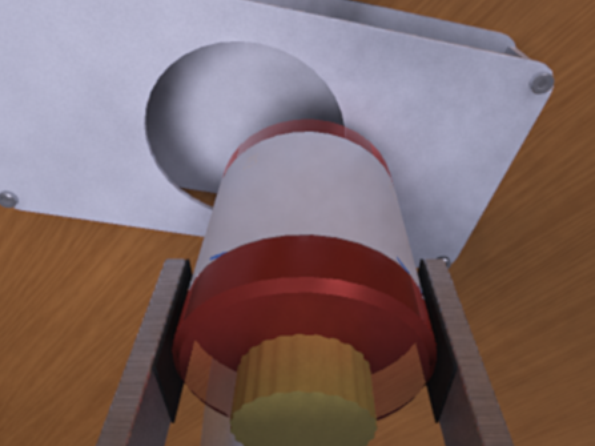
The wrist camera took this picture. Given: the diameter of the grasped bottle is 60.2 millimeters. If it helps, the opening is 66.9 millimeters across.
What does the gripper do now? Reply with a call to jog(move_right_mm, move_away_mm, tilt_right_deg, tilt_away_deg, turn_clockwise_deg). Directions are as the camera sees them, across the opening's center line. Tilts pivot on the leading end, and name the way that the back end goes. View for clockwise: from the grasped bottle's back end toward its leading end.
jog(-22.7, -17.4, 1, 0, 0)
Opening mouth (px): [245, 141]
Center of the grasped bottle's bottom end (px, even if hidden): [307, 191]
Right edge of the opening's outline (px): [343, 151]
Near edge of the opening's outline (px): [250, 42]
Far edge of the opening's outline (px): [242, 216]
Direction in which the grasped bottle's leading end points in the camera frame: [0.01, -0.58, 0.82]
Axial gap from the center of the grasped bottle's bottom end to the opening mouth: 2 mm
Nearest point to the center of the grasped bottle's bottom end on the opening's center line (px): [245, 143]
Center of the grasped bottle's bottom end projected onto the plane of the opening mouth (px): [306, 189]
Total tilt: 1 degree
